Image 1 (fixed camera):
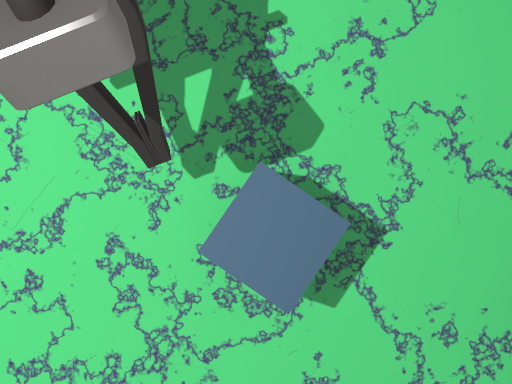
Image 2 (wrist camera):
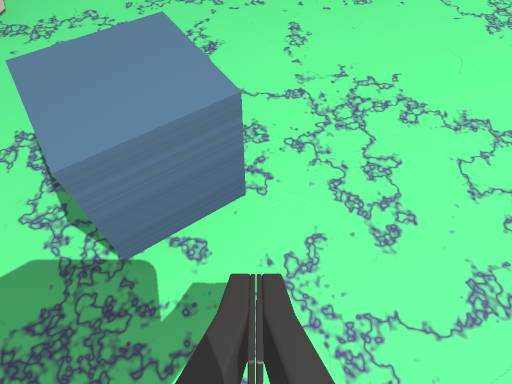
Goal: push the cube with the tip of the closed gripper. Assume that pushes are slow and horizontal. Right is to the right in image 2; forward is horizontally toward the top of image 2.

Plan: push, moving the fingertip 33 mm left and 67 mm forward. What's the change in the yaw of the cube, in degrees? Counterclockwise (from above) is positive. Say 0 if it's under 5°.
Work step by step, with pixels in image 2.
The push goes from (255, 295) to (169, 123).
In image 2, it goes mostly up.
The center of mass is at (143, 137). Projected to the push's height, it's at (138, 125).
The push's line passes right of the center of mass.
Pushing up, right of the center of mass, turns it counterclockwise.
Answer: 15

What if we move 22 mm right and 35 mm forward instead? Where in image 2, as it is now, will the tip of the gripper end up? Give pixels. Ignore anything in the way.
(321, 189)
